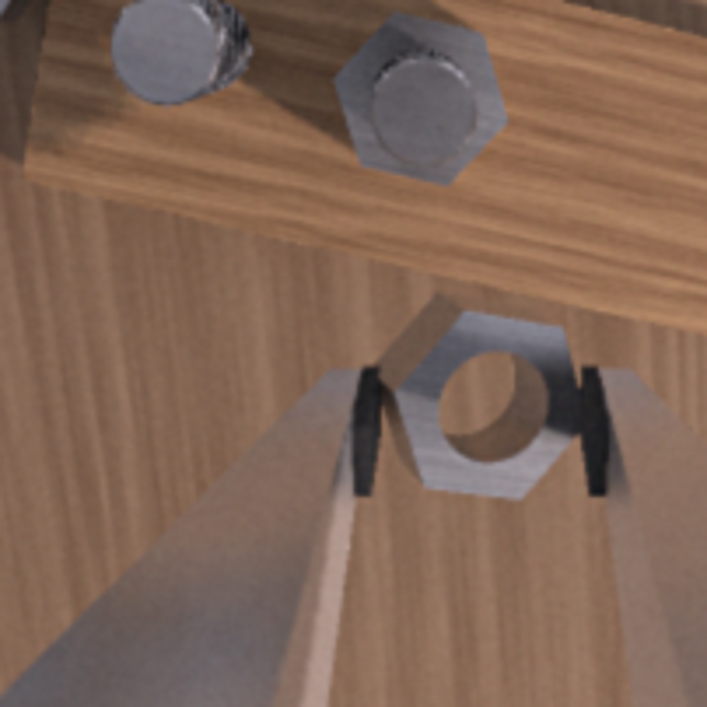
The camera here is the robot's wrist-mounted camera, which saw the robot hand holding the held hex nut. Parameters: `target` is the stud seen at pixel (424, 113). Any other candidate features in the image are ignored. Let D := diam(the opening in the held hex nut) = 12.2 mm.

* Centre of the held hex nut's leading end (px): (463, 382)
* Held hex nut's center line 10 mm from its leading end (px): (493, 407)
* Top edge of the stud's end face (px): (423, 58)
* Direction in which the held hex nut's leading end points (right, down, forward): [-0.32, -0.25, 0.91]
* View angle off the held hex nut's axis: 24°

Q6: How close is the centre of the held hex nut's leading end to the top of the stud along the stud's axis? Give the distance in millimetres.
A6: Can't tell exactly from nearly end-on: about 0 to 8 mm. A side view would help.
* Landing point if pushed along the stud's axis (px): (462, 375)

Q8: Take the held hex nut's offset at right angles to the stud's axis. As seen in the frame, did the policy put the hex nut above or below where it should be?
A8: Below

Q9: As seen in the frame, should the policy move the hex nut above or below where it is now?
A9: Above

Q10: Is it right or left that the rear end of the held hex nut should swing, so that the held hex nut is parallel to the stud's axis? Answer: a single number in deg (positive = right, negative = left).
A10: -16

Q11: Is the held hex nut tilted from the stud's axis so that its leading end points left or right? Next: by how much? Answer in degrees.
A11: Left, 16°

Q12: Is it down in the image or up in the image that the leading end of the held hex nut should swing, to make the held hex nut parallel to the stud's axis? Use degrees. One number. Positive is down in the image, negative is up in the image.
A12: 0
